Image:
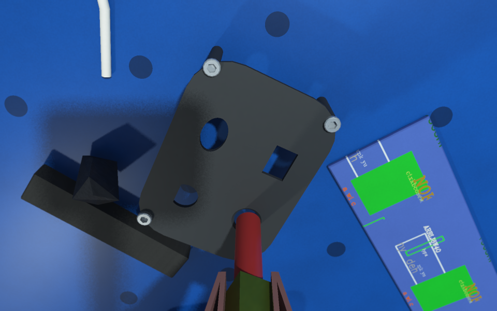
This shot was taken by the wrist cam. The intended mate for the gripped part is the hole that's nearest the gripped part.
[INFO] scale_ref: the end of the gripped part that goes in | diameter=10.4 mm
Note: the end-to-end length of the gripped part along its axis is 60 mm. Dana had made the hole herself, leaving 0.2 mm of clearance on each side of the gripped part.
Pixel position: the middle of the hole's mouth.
[246, 220]

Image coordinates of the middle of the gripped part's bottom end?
[248, 222]

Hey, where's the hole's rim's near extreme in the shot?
[246, 210]

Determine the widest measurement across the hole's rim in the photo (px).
25

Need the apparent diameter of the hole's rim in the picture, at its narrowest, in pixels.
21

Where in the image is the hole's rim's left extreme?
[233, 220]

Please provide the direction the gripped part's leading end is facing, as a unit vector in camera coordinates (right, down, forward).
[0.00, -0.48, 0.87]

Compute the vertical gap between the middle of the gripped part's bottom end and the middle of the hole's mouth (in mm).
1.4

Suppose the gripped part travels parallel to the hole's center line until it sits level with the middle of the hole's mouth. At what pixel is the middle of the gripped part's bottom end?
[248, 220]

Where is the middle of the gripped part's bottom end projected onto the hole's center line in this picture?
[246, 222]

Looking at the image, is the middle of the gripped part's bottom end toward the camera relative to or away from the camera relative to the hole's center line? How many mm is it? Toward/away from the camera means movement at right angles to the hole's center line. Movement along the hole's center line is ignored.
0.3 mm toward

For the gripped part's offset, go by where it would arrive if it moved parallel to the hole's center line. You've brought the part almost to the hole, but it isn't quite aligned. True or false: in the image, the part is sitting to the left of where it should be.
False

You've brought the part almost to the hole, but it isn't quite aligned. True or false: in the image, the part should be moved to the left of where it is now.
True

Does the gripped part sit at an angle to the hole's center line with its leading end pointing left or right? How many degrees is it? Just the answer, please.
0°

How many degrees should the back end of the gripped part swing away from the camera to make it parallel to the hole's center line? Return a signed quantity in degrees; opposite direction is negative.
-3
